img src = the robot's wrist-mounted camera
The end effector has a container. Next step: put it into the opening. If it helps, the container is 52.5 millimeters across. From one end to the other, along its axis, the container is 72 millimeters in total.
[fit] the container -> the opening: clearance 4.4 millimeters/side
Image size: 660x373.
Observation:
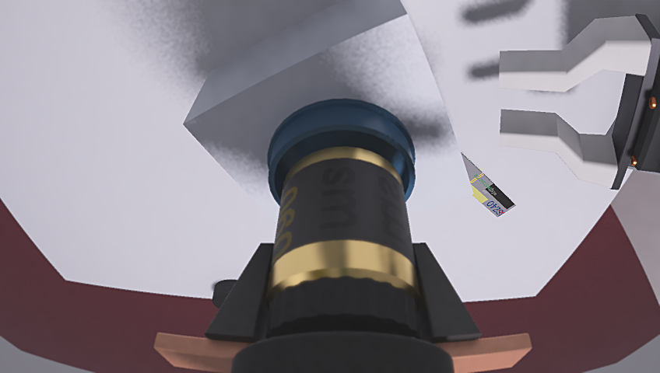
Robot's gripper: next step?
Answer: It's lined up and straight, so guide it straight in.
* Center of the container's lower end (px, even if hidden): [343, 190]
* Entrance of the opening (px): [342, 184]
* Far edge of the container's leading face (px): [344, 226]
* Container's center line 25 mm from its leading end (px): [343, 235]
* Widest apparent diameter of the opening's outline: 135 px
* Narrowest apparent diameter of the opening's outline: 96 px
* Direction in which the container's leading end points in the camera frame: [0.02, -0.69, 0.72]
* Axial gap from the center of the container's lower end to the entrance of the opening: 4.9 mm
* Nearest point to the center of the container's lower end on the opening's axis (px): [342, 192]
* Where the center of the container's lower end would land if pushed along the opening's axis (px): [342, 183]
